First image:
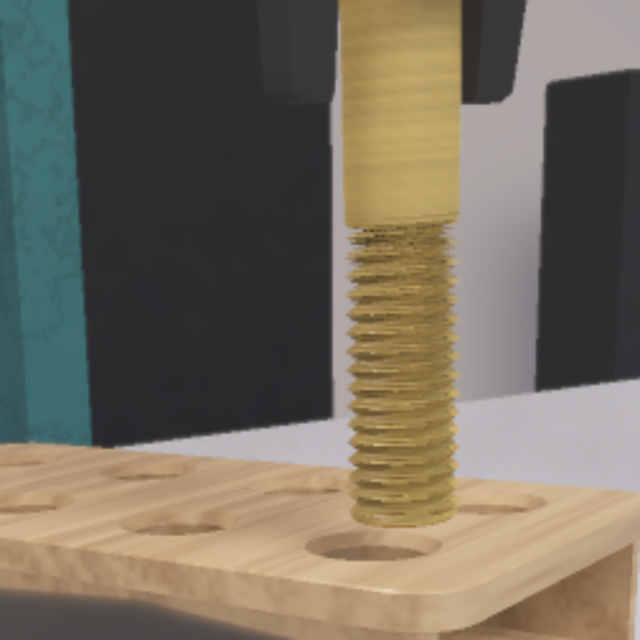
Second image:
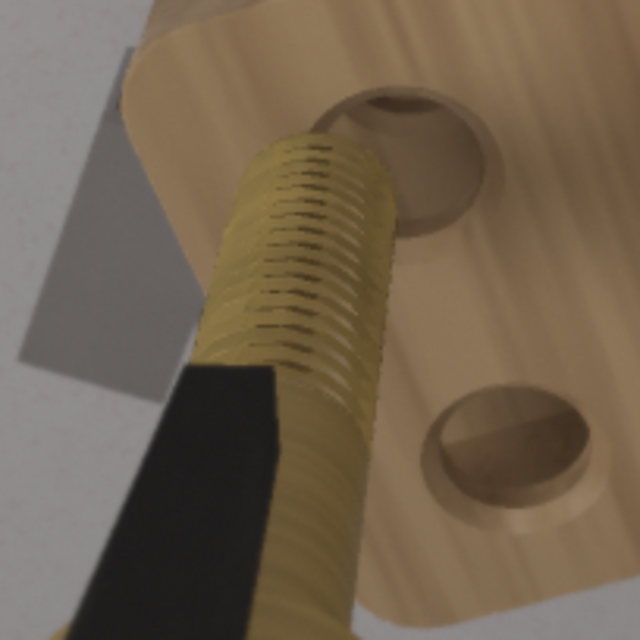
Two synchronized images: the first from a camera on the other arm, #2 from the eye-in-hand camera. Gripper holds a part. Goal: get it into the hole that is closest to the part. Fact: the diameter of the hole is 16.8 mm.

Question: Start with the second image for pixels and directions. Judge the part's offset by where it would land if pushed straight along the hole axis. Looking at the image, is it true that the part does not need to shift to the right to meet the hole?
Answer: No
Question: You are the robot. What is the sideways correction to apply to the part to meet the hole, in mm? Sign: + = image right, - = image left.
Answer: +7.8 mm
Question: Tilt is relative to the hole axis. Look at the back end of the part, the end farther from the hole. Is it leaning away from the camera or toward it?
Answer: Toward it
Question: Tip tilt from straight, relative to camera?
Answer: 2° away from the camera.
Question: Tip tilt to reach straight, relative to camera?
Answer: 2° toward the camera.
